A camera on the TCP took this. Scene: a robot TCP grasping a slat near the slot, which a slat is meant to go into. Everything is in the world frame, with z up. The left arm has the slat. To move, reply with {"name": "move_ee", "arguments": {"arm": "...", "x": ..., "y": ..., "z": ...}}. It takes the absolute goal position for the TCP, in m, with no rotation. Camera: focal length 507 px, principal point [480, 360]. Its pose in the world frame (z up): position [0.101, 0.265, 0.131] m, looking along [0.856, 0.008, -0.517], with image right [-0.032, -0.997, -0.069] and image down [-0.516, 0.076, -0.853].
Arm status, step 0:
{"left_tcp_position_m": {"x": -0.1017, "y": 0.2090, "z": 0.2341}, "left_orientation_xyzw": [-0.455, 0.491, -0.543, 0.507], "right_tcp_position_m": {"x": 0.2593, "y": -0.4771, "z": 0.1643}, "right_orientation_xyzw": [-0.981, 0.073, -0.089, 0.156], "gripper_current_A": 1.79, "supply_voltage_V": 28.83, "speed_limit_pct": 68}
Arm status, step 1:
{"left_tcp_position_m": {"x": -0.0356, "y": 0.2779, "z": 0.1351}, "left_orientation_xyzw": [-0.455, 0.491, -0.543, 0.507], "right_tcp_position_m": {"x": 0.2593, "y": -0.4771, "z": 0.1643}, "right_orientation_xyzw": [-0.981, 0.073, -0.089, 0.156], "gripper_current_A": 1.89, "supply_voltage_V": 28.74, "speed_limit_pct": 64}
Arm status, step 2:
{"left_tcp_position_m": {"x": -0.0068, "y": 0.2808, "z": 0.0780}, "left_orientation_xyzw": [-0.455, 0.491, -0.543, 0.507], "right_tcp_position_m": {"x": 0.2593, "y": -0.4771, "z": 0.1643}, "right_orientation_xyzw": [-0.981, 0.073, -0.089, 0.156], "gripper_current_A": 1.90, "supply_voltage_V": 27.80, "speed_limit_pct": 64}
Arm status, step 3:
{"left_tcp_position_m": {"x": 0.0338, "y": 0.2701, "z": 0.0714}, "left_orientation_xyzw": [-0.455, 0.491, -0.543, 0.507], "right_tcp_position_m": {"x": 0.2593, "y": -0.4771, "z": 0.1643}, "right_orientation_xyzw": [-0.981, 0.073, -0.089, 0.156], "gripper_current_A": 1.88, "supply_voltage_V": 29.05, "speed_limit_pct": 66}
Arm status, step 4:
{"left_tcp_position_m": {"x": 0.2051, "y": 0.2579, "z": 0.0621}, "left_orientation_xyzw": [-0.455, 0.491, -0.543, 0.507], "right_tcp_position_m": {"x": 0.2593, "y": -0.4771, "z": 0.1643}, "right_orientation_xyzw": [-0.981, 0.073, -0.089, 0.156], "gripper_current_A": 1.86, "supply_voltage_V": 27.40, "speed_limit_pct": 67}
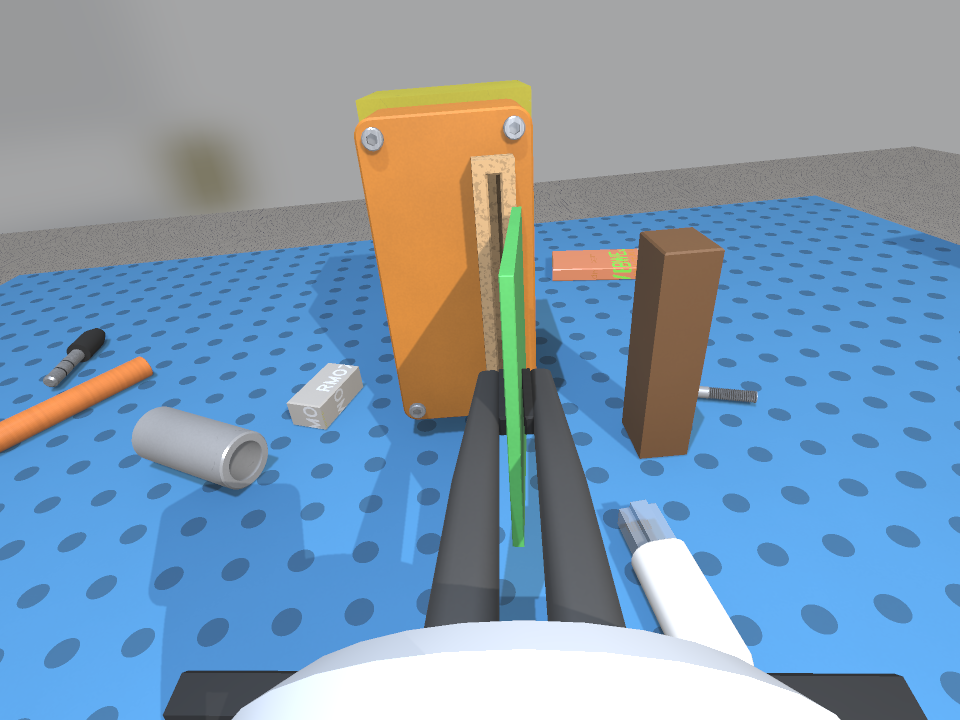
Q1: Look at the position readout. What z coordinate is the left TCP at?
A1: 0.0621
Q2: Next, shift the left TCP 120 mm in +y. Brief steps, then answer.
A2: Now at {"x": 0.2051, "y": 0.2579, "z": 0.0621}
Move by {"x": 0.0000, "y": 0.1200, "z": 0.0000}
x: 0.2051 + 0.0000 = 0.2051
y: 0.2579 + 0.1200 = 0.3779
z: 0.0621 + 0.0000 = 0.0621
Answer: {"name": "move_ee", "arguments": {"arm": "left", "x": 0.2051, "y": 0.3779, "z": 0.0621}}
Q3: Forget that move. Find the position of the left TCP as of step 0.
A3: {"x": -0.1017, "y": 0.2090, "z": 0.2341}
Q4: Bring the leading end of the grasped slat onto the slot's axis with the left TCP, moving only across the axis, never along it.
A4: {"name": "move_ee", "arguments": {"arm": "left", "x": 0.2051, "y": 0.2637, "z": 0.0700}}
